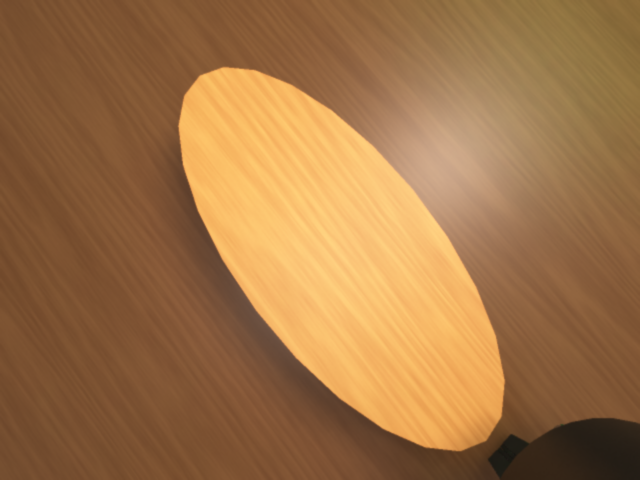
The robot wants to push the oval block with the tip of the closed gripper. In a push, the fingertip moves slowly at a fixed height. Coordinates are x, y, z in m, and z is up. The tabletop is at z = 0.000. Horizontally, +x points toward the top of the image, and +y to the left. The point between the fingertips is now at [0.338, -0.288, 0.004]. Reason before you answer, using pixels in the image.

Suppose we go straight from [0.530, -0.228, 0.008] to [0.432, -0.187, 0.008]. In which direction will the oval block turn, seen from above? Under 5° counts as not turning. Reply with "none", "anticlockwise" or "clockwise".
Center of mass: [334, 251]
Path: [383, 82] to [304, 267]
Looking along the push, its line passes 0.011 m right of the center of mass.
Pushing on the right turns it counterclockwise.
Answer: anticlockwise
